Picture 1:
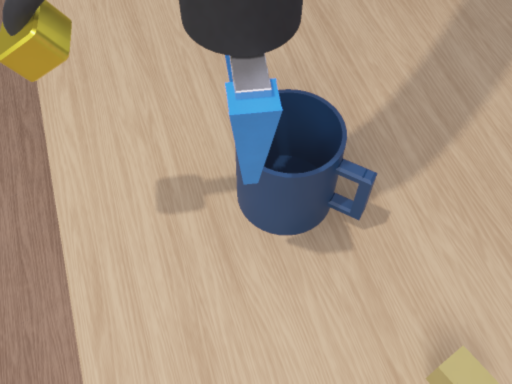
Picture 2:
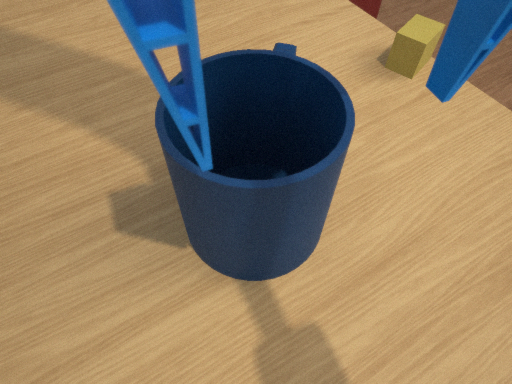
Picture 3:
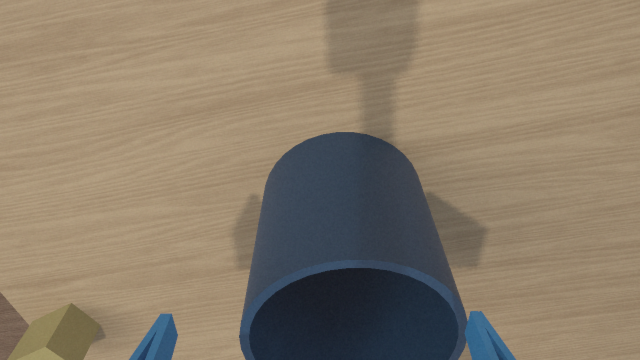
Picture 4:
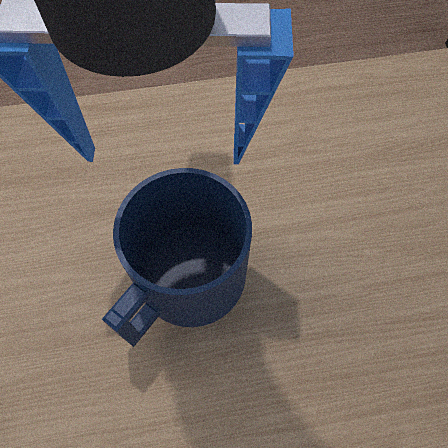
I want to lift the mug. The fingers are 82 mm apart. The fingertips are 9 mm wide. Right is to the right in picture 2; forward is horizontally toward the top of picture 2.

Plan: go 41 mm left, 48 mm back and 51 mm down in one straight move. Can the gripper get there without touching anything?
Yes.
